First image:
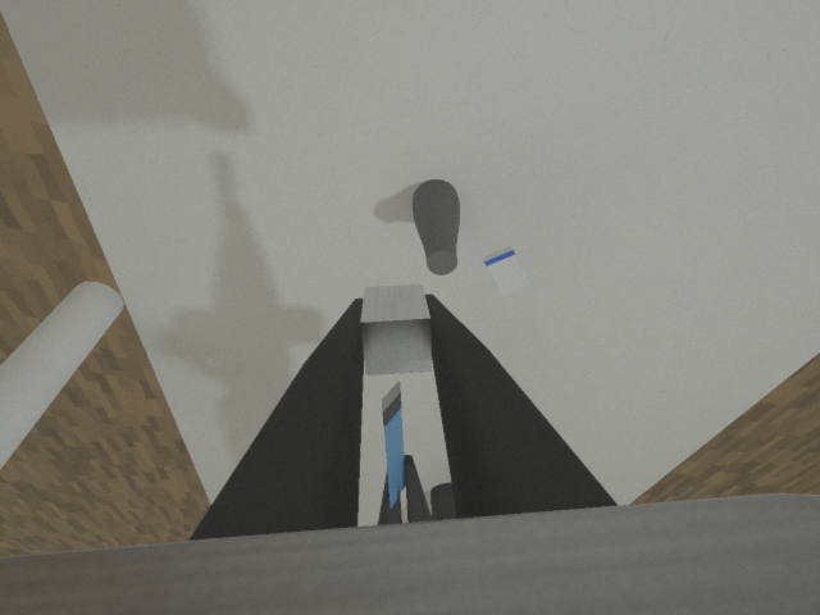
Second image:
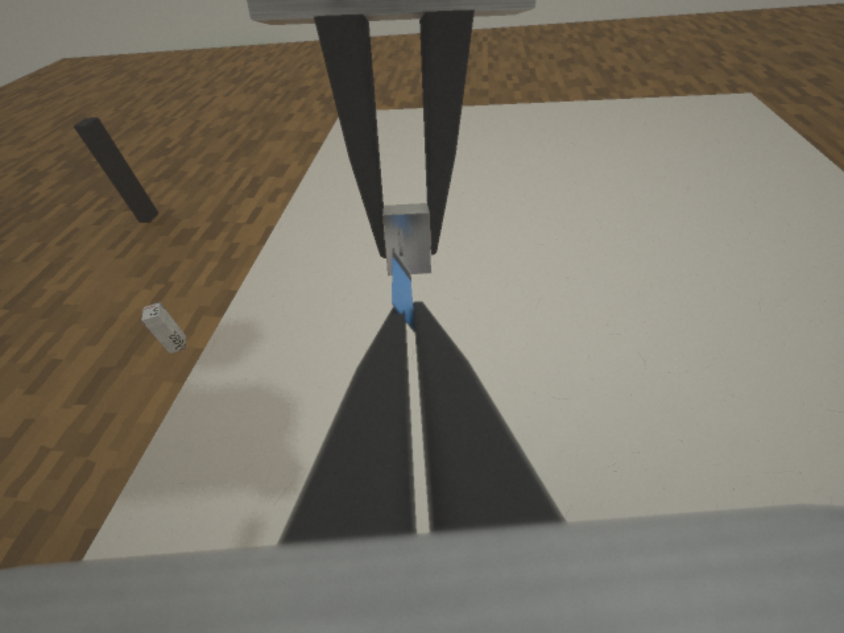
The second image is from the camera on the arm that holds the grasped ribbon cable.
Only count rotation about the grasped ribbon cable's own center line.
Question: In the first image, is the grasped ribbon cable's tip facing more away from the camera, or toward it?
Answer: toward
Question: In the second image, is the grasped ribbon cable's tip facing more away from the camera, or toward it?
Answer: away
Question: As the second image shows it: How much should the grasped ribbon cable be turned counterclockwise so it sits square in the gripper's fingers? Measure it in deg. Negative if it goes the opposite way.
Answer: -30.5
